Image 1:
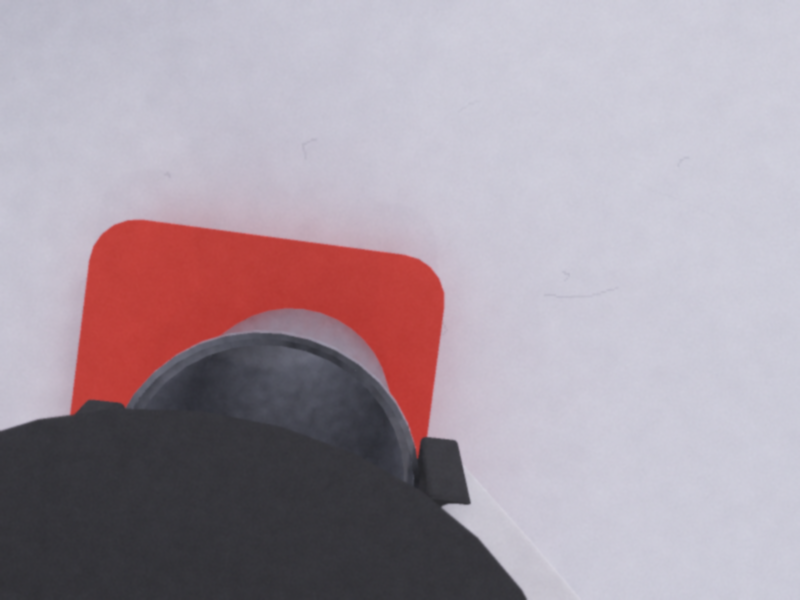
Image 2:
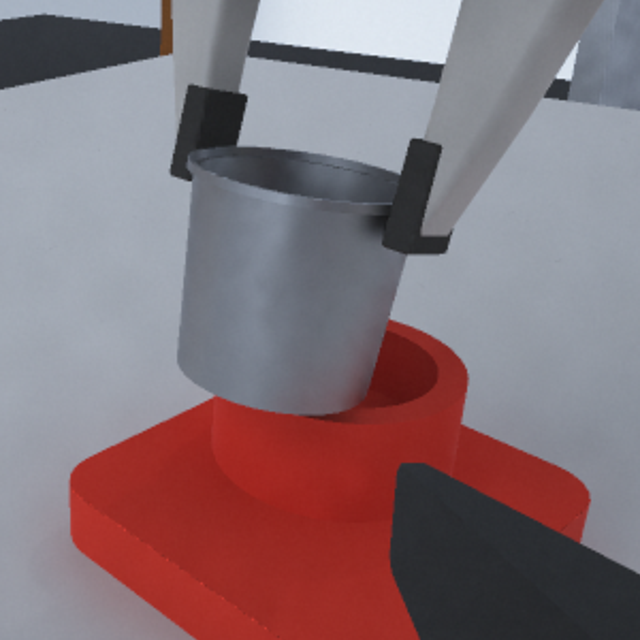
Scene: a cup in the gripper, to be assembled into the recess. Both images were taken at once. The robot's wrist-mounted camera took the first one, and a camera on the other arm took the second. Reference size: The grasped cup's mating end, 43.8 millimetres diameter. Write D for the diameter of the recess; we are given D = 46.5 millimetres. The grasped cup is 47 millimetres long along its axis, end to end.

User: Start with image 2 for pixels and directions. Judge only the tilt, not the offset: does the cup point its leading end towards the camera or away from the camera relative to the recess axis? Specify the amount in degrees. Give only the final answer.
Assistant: towards, 5°

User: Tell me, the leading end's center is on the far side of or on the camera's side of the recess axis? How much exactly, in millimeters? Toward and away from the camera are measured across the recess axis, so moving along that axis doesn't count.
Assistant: camera's side, 17.1 mm

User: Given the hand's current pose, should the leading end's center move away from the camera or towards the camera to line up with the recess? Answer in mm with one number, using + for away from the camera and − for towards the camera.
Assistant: 17.1

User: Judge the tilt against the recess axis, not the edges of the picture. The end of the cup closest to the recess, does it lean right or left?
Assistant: It leans left.

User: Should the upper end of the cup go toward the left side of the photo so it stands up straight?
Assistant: Yes

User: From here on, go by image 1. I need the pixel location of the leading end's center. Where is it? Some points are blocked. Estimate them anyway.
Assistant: (292, 404)

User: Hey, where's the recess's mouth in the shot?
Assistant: (268, 498)

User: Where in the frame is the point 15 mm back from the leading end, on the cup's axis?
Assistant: (284, 425)

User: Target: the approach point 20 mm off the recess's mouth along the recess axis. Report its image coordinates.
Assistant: (259, 526)

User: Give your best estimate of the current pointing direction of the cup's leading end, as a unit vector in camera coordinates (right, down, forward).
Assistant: [-0.04, -0.16, 0.99]

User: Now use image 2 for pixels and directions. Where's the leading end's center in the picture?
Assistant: (271, 370)

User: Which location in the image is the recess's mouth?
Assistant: (339, 360)

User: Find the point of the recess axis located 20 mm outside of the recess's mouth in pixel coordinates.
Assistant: (348, 284)

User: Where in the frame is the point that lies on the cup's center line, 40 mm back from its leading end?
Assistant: (302, 202)

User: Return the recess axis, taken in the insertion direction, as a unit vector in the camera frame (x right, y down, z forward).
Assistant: [-0.01, 0.91, 0.40]

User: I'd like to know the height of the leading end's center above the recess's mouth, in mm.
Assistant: 4.0 mm

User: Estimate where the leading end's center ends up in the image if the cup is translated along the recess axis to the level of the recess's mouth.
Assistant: (269, 386)

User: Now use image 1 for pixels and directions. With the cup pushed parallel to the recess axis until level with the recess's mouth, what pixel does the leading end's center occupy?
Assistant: (293, 401)

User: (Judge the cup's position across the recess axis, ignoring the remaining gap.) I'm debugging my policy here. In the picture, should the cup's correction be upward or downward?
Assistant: Downward

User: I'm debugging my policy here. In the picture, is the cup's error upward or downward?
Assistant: Upward
